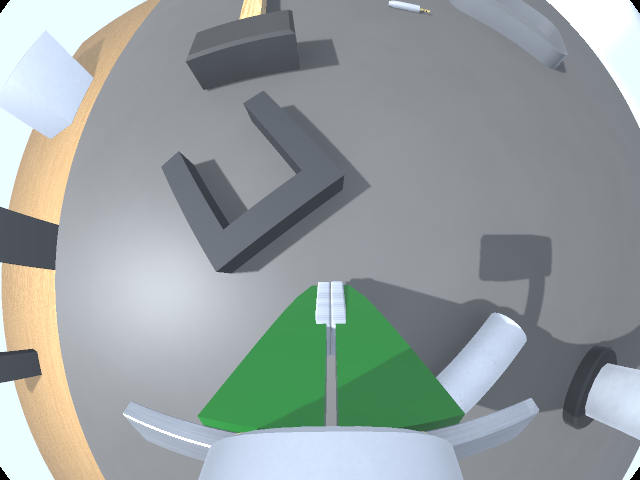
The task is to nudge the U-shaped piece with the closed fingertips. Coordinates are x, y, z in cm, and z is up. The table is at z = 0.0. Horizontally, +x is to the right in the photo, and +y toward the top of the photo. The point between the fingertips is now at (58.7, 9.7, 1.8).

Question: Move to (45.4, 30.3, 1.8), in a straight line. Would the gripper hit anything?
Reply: Yes
